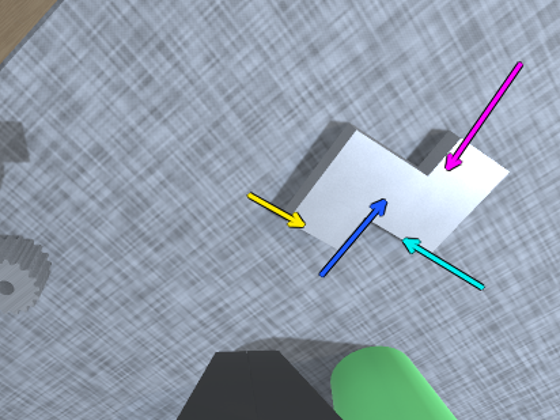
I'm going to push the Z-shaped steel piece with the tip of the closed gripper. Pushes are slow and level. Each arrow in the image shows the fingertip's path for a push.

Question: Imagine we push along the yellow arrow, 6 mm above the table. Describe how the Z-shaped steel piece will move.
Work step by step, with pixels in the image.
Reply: The push goes from (249, 195) to (302, 224).
In the image, it goes mostly right.
The center of mass is at (391, 192).
The push's line passes below the center of mass.
Pushing right, below the center of mass, turns it counterclockwise.
Answer: It slides, and turns counterclockwise by about 15° (seen from above).
